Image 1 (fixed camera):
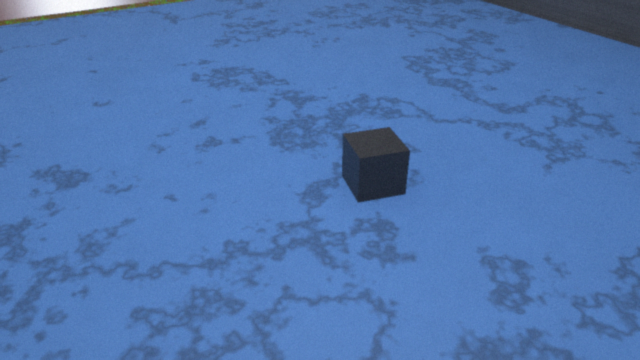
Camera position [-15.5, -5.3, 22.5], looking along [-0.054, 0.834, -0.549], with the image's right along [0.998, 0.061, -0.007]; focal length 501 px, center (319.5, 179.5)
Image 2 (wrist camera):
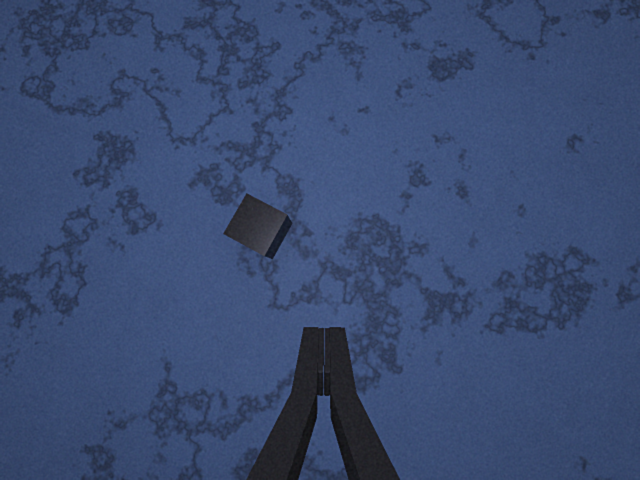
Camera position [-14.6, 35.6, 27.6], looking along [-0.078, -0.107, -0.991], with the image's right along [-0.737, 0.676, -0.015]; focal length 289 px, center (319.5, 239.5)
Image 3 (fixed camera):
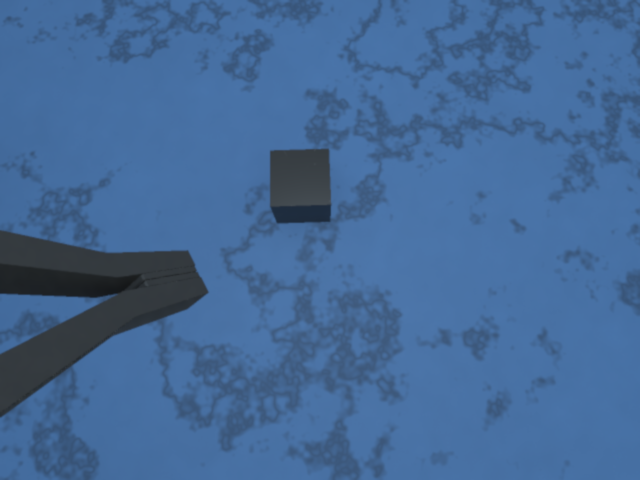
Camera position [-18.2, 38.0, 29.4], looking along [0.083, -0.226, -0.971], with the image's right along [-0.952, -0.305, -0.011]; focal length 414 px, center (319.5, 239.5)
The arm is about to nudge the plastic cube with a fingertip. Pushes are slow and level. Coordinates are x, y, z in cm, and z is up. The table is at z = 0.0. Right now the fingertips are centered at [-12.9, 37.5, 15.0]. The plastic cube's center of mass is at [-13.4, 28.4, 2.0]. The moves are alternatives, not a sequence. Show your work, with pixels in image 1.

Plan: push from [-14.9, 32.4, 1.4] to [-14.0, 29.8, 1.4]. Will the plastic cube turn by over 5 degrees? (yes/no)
Center of mass: [374, 163]
Path: [355, 144] to [366, 160]
Looking along the push, its line passes 0.1 cm right of the center of mass.
That leaves almost no lever to turn it.
Answer: no

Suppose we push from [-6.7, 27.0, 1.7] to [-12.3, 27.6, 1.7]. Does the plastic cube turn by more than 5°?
Center of mass: [374, 163]
Path: [463, 179] to [389, 172]
Looking along the push, its line passes 0.6 cm left of the center of mass.
Pushing on the left turns it clockwise.
Answer: Yes

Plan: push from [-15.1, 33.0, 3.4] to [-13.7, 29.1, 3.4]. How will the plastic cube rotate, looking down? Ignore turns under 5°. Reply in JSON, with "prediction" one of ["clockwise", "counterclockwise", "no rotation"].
Center of mass: [374, 163]
Path: [354, 120] to [371, 143]
The line of the push goes through the center of mass.
That leaves almost no lever to turn it.
Answer: {"prediction": "no rotation"}
